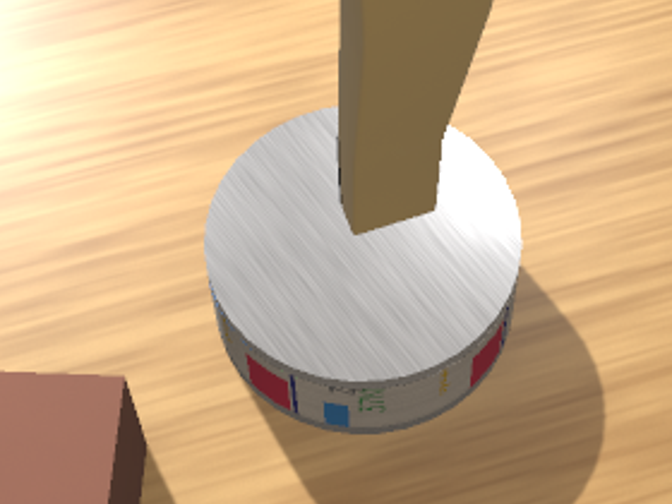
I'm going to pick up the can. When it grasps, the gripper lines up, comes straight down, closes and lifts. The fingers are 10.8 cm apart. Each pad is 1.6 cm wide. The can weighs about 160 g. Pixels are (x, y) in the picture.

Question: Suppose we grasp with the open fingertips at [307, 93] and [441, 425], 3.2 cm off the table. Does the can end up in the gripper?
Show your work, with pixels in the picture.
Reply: Way in: clear.
The fingers overlap it by 0.3 cm from their tips.
Width at the pads: 8.4 cm
Once gripped, the pads press on it head-on.
Weight: about 160 g
Center of mass: [363, 267], 0.1 cm horizontally from the middle of where it's gripped
The pads can hold that.
Answer: Yes
